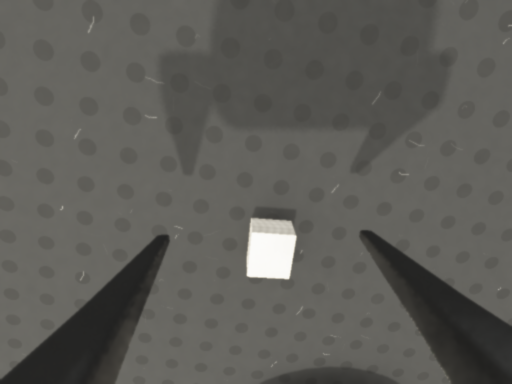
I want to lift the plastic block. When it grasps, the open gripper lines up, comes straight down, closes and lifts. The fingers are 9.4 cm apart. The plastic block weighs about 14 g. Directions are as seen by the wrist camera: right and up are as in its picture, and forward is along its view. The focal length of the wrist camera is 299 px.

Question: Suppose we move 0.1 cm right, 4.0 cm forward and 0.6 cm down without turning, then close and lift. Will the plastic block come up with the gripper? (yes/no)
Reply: yes
